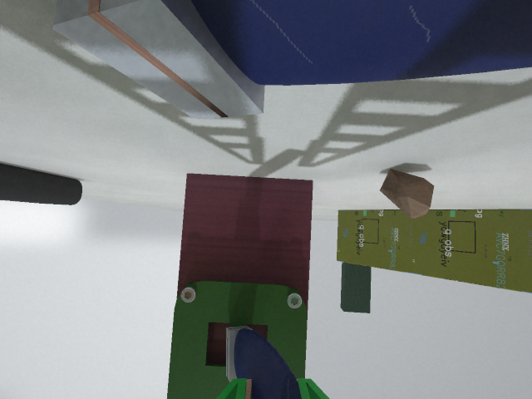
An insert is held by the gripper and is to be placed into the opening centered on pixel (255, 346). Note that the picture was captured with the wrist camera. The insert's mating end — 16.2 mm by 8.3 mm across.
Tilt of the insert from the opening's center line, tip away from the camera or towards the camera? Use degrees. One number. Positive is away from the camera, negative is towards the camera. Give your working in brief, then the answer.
Tip at x=236, y=349
30 mm back along its center line: x=256, y=373
If it were straight, that would be at x=225, y=397
The difference has a component of 24.7 px towards the camera
At about 3.73 px/mm, that's 24.7 / 3.73 = 6.6 mm
Its tail end leans asin(6.6 / 30) = 13° that way, so its tip points away from the camera
Answer: 13
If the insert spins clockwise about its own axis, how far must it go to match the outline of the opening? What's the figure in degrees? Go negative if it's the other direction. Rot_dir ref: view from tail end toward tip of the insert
3
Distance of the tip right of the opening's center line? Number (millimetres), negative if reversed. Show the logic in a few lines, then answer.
Tip at x=236, y=349, opening at x=255, y=346
Gap along the axis ≈ 2.7 mm
Pushed straight in, it lands at x=237, y=346
Its miss has a component of 18.2 px left
Scale that way ≈ 2.53 px/mm
Offset = 18.2 / 2.53 = 7.2 mm
Answer: -7.2
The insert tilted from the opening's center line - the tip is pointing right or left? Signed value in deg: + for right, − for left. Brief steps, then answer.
Tip at x=236, y=349
30 mm back along its center line: x=256, y=373
If it were straight, that would be at x=225, y=397
The difference has a component of 26.9 px right
At about 3.54 px/mm, that's 26.9 / 3.54 = 7.6 mm
Its tail end leans asin(7.6 / 30) = 15° that way, so its tip points left
Answer: -15
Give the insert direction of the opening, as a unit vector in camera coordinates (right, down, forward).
[0.00, 0.09, 1.00]
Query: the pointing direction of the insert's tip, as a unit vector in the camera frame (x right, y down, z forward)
[-0.29, 0.26, 0.92]
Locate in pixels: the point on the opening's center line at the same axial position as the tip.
x=255, y=349
